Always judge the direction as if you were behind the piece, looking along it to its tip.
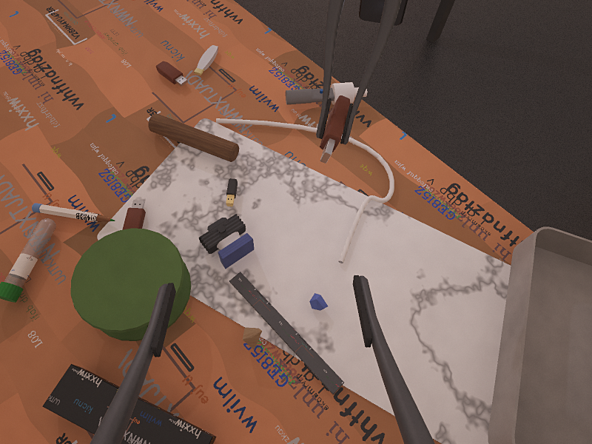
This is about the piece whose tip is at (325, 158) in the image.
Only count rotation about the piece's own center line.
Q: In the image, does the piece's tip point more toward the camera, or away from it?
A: Toward
